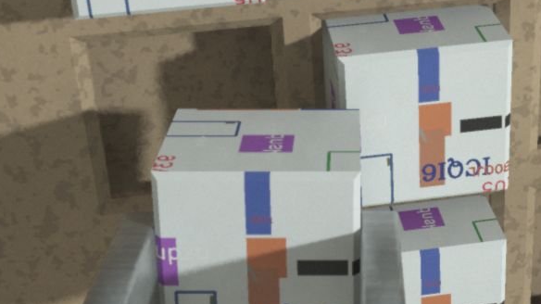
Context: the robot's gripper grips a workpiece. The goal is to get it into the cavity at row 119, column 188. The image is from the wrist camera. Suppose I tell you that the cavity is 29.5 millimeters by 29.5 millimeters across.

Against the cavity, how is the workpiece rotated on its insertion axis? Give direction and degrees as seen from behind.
Clockwise 3°
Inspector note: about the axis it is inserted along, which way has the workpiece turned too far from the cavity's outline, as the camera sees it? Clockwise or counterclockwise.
clockwise
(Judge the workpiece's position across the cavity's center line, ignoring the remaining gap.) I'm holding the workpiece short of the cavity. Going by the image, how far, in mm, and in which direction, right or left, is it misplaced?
12 mm, right
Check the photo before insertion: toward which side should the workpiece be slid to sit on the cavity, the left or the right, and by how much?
The left, 12 mm
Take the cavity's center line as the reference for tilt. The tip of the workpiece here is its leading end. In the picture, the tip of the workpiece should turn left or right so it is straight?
left
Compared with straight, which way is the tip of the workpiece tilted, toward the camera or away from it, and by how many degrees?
Away from the camera, 6°
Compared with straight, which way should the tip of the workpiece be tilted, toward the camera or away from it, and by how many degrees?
Toward the camera, 6°
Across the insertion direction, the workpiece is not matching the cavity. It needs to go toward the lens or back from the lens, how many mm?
Toward the lens, 6 mm.
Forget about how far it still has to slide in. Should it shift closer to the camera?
Yes
